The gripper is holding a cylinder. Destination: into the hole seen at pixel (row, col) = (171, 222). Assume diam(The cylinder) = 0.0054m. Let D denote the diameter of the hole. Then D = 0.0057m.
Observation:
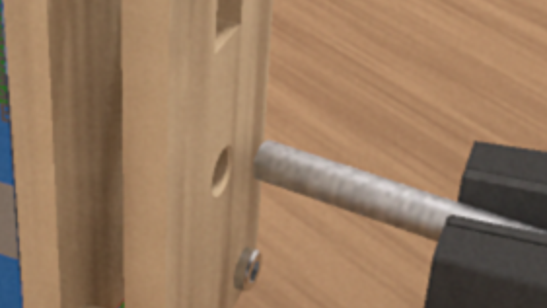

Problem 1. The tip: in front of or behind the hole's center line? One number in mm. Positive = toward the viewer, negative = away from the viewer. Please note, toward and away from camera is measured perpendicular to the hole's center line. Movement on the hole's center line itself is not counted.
-9
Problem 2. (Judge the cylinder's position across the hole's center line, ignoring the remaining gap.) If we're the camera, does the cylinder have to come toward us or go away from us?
toward us
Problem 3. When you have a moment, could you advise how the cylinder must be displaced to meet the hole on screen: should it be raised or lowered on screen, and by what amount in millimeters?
Lowered, 3 mm
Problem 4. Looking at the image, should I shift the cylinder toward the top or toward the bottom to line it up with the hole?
Shift it toward the bottom of the image.
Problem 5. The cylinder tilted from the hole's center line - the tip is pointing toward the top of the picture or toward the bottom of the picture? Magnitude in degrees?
4° up
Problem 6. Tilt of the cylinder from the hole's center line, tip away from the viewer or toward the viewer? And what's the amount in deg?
6° away
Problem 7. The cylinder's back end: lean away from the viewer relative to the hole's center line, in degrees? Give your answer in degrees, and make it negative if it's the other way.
-6
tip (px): (262, 159)
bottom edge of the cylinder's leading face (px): (256, 179)
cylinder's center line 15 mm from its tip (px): (368, 195)
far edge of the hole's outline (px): (229, 172)
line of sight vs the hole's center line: 72°
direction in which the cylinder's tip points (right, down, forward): [-0.82, -0.35, 0.46]
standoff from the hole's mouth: 2 mm
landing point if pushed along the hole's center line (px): (247, 155)
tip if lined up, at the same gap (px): (237, 175)
